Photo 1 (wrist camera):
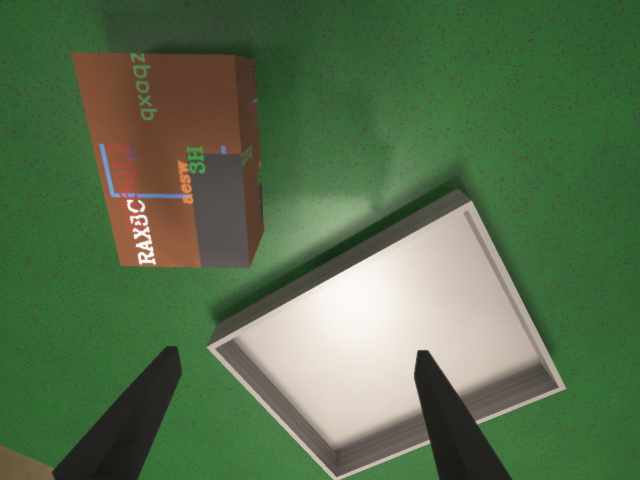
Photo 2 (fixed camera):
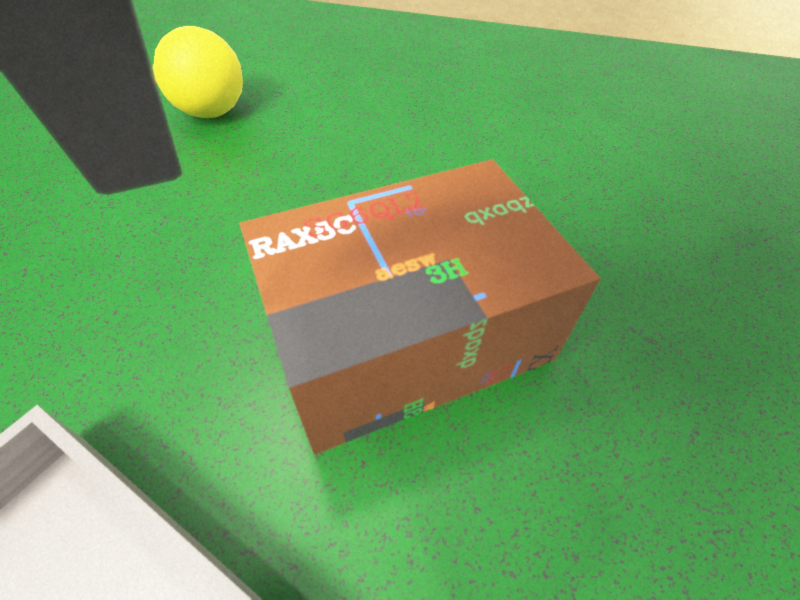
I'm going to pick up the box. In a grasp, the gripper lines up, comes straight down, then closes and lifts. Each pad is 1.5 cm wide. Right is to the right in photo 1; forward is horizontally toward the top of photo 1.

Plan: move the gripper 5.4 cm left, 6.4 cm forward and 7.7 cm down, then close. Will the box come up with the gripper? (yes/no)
yes

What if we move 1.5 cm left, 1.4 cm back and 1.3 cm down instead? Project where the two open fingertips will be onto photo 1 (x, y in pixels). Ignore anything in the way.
(162, 361) and (373, 365)

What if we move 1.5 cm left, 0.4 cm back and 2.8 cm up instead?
(110, 425) and (389, 431)
